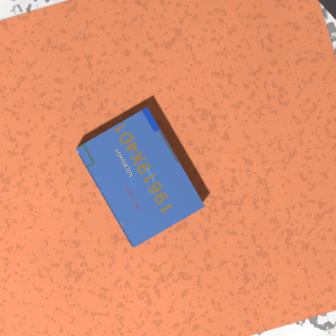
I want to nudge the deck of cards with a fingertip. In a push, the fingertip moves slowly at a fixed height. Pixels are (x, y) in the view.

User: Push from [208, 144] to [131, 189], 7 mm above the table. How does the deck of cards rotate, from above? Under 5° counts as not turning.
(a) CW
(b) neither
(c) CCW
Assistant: a
